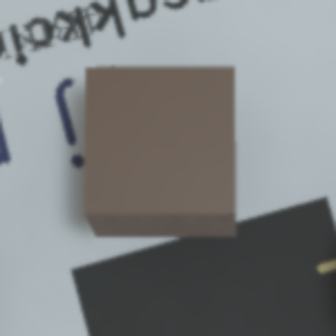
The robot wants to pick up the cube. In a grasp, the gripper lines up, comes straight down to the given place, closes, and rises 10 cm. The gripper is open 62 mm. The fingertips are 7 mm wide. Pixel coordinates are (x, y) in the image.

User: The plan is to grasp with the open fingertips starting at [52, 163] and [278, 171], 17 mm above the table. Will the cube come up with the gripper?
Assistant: Yes.
